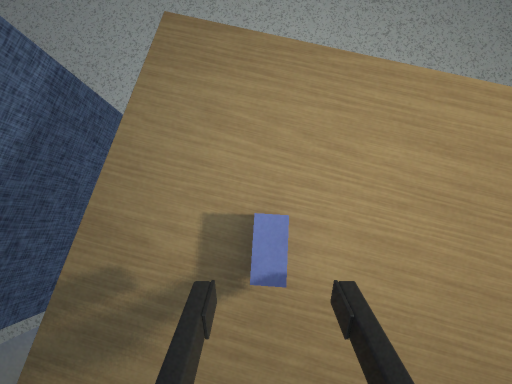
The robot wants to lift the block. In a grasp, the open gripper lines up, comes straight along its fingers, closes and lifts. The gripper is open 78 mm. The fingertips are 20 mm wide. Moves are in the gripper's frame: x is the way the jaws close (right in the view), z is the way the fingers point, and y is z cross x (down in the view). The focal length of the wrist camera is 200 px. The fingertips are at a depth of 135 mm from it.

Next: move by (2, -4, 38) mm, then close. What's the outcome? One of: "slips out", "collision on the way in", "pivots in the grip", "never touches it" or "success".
success

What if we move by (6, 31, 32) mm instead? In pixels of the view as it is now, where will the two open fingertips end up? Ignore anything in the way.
(233, 288) and (322, 288)

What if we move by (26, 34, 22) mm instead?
(254, 299) and (348, 299)

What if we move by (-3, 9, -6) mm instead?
(211, 308) and (329, 308)

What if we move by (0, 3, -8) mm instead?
(213, 304) and (335, 304)

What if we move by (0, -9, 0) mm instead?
(215, 280) and (333, 280)

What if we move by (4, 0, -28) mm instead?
(212, 333) and (356, 333)

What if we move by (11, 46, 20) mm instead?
(237, 313) and (329, 313)

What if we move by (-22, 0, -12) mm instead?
(176, 306) and (301, 306)
